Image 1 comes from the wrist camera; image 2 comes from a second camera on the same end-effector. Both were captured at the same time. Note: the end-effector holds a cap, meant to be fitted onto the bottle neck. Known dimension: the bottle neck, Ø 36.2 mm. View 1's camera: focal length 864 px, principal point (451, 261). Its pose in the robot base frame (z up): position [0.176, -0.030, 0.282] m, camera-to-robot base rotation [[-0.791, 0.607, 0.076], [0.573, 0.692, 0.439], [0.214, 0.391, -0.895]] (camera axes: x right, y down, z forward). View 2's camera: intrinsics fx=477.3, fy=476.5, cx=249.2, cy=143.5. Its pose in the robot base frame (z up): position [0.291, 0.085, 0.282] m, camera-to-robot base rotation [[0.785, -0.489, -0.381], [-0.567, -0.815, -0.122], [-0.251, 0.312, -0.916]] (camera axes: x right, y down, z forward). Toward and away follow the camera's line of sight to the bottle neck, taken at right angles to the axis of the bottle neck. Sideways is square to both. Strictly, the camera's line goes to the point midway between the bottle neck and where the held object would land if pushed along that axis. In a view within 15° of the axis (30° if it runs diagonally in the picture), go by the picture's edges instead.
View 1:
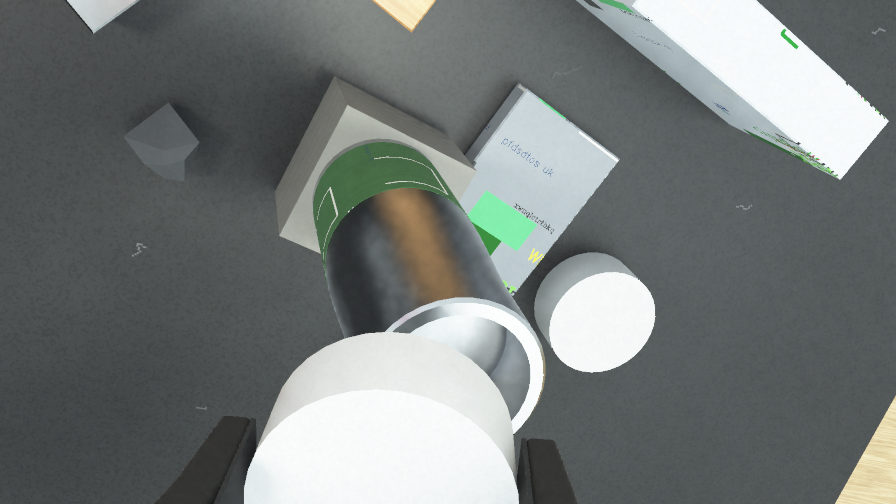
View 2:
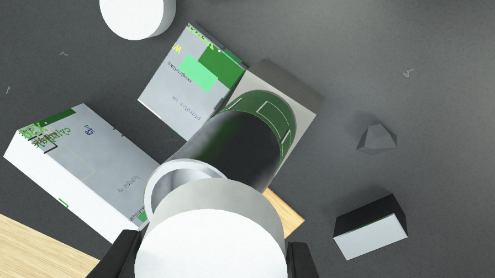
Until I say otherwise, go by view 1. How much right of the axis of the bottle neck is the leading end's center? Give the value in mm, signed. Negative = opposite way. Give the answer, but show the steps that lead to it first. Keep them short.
Leading end at (391, 440), bottle neck at (455, 385)
Gap along the axis ≈ 15.6 mm
Pushed straight on, it lands at (379, 392)
Its miss has a component of 74.2 px left
Scale that way ≈ 5.36 px/mm
Offset = 74.2 / 5.36 = 13.8 mm
Answer: -13.8
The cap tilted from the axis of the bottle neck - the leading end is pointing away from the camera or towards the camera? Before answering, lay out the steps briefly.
Leading end at (391, 440)
10 mm back along its center line: (386, 475)
If it were straight, that would be at (401, 477)
The difference has a component of 5.1 px towards the camera
At about 5.07 px/mm, that's 5.1 / 5.07 = 1.0 mm
Its rear end leans asin(1.0 / 10) = 6° that way, so its leading end points away from the camera
Answer: away
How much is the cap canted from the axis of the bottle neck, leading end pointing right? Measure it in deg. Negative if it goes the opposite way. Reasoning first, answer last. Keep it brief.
Leading end at (391, 440)
10 mm back along its center line: (386, 475)
If it were straight, that would be at (401, 477)
The difference has a component of 13.6 px left
At about 6.36 px/mm, that's 13.6 / 6.36 = 2.1 mm
Its rear end leans asin(2.1 / 10) = 12° that way, so its leading end points right
Answer: 12
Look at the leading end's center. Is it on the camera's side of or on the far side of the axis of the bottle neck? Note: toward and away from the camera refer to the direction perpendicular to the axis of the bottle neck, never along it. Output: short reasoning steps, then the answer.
View 1: leading end at (391, 440), bottle neck at (455, 385)
View 2: leading end at (216, 238), bottle neck at (190, 208)
Let g be the gap along the axis, d the offset away from view 1's camera, and s the offset to the right in view 1
s ≈ -13.8 mm
In view 1 it looks 4.3 mm out along the axis: 0.56 g + 0.83 d + 0.06 s = 4.3
In view 2 it looks 1.8 mm out along the axis: 0.56 g - 0.5 d + 0.66 s = 1.8
Solving: g = 15.6 mm, d = -4.3 mm
Answer: camera's side
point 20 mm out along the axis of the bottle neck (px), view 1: (481, 447)
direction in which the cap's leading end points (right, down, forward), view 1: [0.02, -0.36, 0.93]
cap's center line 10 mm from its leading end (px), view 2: (213, 257)
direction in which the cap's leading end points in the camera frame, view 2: [0.02, -0.36, 0.93]
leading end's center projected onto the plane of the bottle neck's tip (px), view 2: (231, 215)
